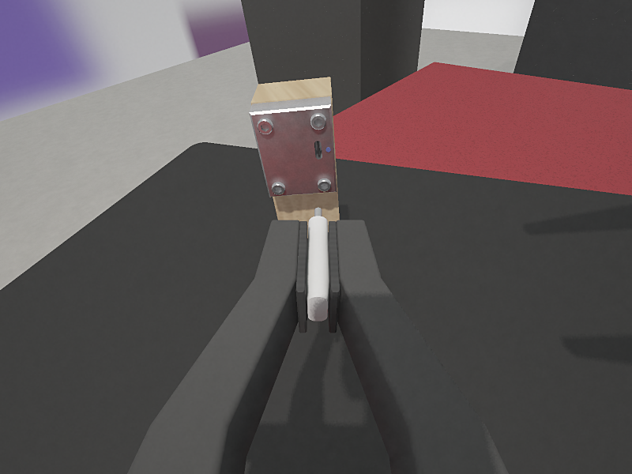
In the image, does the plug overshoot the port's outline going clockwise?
Yes.
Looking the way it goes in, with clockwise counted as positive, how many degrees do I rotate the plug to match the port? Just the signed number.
-5
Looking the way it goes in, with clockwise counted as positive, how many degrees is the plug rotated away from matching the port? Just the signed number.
+5
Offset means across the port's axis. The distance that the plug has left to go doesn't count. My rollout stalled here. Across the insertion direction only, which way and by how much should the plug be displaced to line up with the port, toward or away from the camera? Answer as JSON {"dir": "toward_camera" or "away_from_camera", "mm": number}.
{"dir": "toward_camera", "mm": 3.3}
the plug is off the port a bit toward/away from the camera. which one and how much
away, 3.3 mm
